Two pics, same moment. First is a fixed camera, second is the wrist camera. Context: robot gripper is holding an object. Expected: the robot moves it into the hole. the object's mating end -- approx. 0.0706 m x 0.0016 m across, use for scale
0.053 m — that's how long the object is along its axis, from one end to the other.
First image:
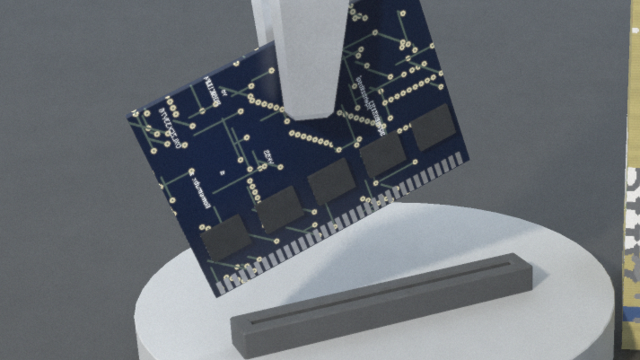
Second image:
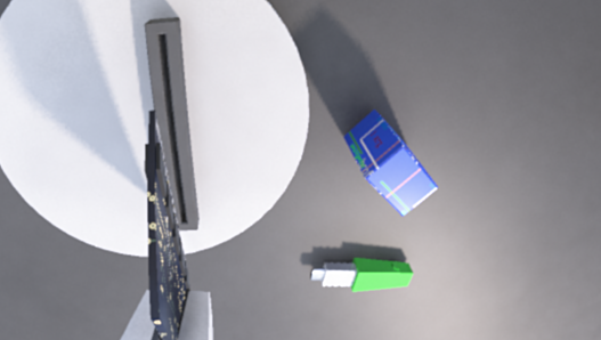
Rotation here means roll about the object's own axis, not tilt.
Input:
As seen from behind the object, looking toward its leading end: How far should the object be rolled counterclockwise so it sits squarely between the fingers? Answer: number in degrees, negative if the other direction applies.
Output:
2
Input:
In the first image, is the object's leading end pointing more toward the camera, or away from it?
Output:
Away
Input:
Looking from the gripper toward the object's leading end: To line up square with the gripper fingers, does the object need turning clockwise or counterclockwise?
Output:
Counterclockwise
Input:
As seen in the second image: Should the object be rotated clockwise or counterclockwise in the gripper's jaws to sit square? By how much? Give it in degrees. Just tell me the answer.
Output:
Counterclockwise, 2 degrees
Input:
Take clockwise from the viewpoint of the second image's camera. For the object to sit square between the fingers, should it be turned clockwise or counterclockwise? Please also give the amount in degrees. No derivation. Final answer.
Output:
Counterclockwise, 2 degrees
